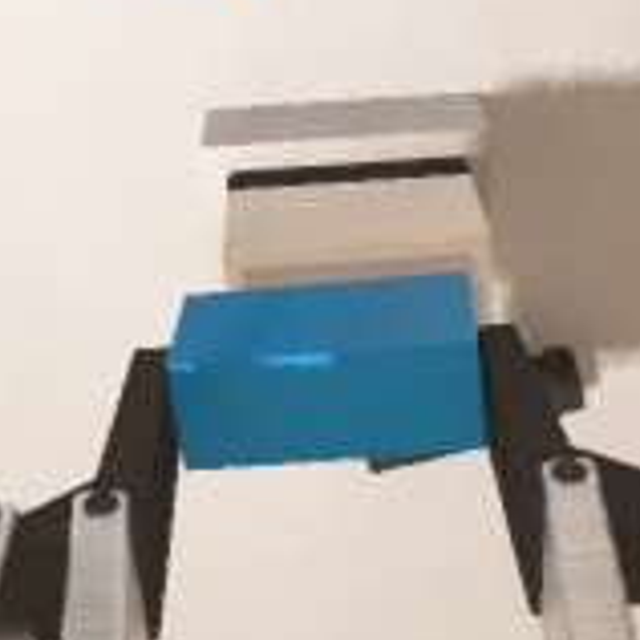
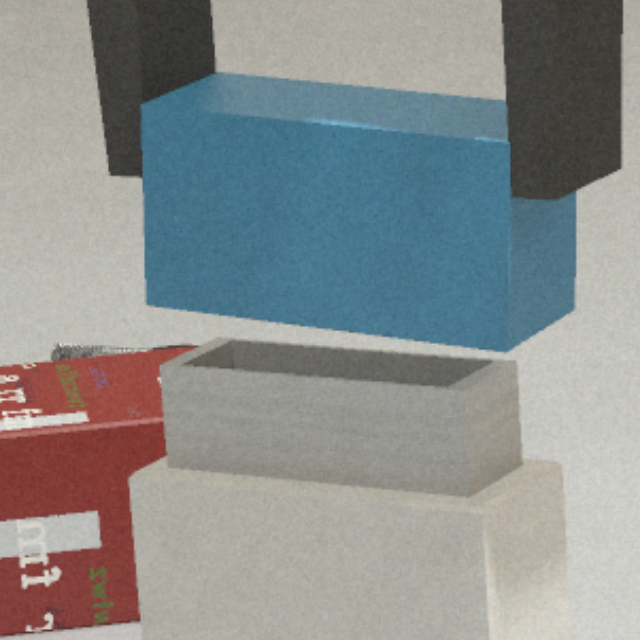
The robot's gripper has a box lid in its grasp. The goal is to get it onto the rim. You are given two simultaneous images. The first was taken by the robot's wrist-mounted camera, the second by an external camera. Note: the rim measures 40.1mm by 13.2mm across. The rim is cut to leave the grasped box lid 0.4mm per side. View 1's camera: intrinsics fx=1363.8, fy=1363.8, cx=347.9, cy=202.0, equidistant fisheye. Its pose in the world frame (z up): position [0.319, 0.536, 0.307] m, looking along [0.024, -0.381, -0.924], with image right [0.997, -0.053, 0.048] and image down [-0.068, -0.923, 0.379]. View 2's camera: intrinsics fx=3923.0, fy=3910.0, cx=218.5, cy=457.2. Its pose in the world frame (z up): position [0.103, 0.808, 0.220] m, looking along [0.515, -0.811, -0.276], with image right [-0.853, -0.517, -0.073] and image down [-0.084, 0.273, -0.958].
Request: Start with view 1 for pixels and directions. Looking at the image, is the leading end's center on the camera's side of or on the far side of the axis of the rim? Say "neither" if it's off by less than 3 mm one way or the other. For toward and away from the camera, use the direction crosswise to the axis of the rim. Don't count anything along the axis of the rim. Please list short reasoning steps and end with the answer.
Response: View 1: leading end at (331, 333), rim at (364, 328)
View 2: leading end at (359, 309), rim at (336, 363)
Let g be the gap along the axis, d the offset away from view 1's camera, and s the offset to the right in view 1
s ≈ -5.4 mm
In view 1 it looks 0.2 mm out along the axis: 0.47 g + 0.88 d + 0.02 s = 0.2
In view 2 it looks 6.0 mm out along the axis: 0.97 g + 0.22 d + 0.12 s = 6.0
Solving: g = 7.7 mm, d = -3.8 mm
=> camera's side

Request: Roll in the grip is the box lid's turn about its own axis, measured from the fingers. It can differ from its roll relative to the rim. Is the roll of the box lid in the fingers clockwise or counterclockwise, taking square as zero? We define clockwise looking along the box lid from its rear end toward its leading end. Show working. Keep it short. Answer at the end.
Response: Across its leading end, its midline runs from (193, 344) to (471, 321)
Square in the fingers, that would run from (193, 338) to (471, 327)
So it's rolled about 3° counterclockwise
=> counterclockwise

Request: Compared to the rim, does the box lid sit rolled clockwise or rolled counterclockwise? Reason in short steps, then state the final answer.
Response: Across its leading end, its midline runs from (193, 344) to (471, 321)
Matched to the rim, that would run from (193, 338) to (471, 327)
So it's rolled about 3° counterclockwise
=> counterclockwise

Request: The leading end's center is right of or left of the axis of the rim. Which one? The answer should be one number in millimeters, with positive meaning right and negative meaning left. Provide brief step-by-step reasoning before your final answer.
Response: Leading end at (331, 333), rim at (364, 328)
Gap along the axis ≈ 7.7 mm
Pushed straight on, it lands at (329, 311)
Its miss has a component of 32.5 px left
Scale that way ≈ 5.98 px/mm
Offset = 32.5 / 5.98 = 5.4 mm
=> -5.4
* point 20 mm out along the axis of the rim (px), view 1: (371, 387)
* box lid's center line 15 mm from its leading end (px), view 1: (328, 379)
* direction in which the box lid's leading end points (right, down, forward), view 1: [0.02, -0.38, 0.92]
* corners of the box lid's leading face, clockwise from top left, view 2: (145, 306), (222, 267), (575, 311), (508, 353)
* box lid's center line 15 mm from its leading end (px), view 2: (358, 181)
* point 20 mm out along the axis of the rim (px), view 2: (324, 194)
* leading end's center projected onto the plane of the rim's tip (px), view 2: (363, 374)
